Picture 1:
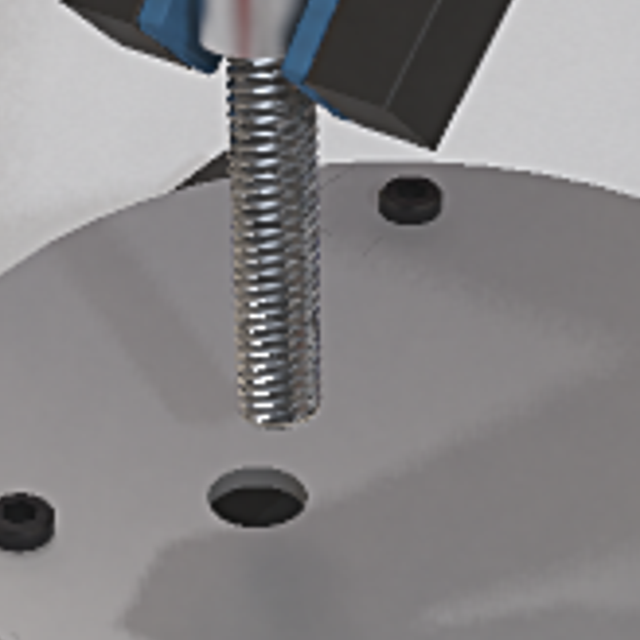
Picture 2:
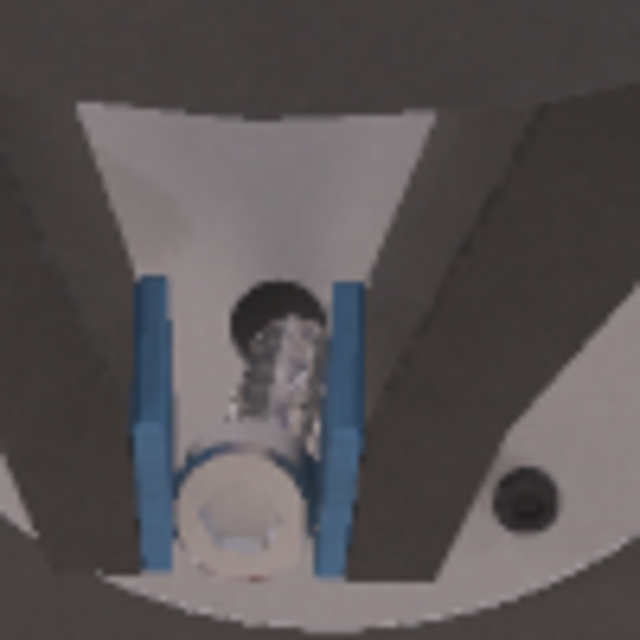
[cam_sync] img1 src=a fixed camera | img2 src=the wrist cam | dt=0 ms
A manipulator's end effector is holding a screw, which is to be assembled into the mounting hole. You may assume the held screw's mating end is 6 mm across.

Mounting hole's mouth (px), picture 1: (257, 496)
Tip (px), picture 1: (278, 410)
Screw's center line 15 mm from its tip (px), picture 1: (274, 208)
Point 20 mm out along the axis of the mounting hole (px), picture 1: (265, 253)
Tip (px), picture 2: (293, 356)
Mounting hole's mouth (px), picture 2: (278, 327)
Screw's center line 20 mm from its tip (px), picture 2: (261, 452)
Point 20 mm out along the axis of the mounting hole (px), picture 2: (277, 437)
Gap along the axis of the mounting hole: 7.4 mm
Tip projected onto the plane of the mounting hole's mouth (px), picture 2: (293, 318)
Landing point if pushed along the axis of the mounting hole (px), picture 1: (275, 496)

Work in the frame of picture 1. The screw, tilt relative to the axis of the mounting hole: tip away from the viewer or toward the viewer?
Toward

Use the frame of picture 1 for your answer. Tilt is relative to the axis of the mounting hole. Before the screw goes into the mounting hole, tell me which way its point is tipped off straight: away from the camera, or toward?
Toward

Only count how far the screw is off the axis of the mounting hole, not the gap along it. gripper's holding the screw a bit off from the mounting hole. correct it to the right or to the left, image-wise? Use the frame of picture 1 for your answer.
to the left

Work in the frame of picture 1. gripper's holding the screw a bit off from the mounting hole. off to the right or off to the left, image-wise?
to the right

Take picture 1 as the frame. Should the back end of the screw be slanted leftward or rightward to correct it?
It should be slanted rightward.

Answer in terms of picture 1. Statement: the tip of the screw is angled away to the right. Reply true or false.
true
